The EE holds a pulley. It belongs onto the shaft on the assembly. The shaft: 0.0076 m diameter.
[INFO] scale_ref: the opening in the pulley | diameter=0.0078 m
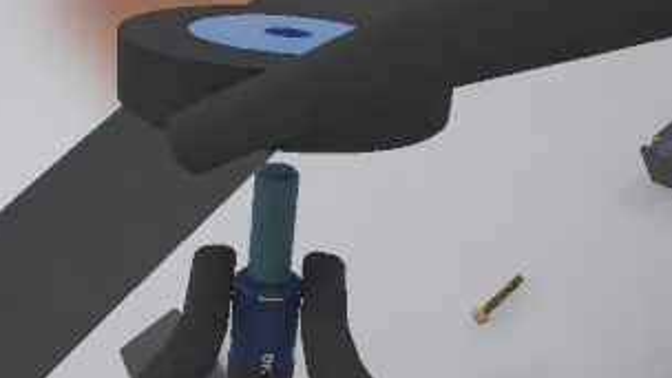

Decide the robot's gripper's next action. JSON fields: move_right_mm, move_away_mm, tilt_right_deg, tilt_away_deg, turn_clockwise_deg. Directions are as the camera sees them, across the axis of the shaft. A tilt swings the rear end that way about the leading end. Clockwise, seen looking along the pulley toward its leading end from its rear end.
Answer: {"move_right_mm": 0.0, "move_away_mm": 0.0, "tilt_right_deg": 0, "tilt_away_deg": 0, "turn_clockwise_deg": 0}
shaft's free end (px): (277, 167)
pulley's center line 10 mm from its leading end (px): (287, 38)
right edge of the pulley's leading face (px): (445, 115)
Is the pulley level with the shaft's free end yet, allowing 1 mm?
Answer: no
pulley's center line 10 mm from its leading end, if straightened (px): (287, 38)
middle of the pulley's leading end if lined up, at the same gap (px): (283, 99)
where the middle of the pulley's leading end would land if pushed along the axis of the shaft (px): (277, 167)
